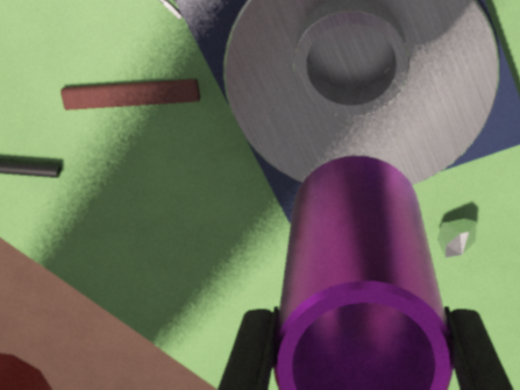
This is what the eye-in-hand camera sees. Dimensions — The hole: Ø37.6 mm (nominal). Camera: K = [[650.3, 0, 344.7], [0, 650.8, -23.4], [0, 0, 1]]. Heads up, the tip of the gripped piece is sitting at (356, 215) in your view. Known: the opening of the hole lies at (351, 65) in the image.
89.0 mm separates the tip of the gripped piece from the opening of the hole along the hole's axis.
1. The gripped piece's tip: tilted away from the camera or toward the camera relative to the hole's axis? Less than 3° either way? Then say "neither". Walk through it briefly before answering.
If it were straight, the gripped piece would be seen about 38° from end-on
It's seen about 30° from end-on
Its back end leans 38 - 30 = 8° toward the camera, so its tip points away from the camera
=> away
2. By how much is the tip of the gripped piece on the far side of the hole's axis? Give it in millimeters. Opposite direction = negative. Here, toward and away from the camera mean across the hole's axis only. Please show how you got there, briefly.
Tip at (356, 215), hole at (351, 65)
Gap along the axis ≈ 89.0 mm
Pushed straight in, it lands at (352, 75)
Its miss has a component of 9.9 px away from the camera
Scale that way ≈ 2.18 px/mm
Offset = 9.9 / 2.18 = 4.5 mm
=> 4.5
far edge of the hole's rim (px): (352, 105)
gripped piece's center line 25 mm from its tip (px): (358, 268)
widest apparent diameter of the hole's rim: 90 px
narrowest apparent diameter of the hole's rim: 81 px
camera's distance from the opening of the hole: 27.3 cm
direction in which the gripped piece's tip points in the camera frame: [-0.01, -0.17, 0.98]
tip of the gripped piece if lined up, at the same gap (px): (354, 201)
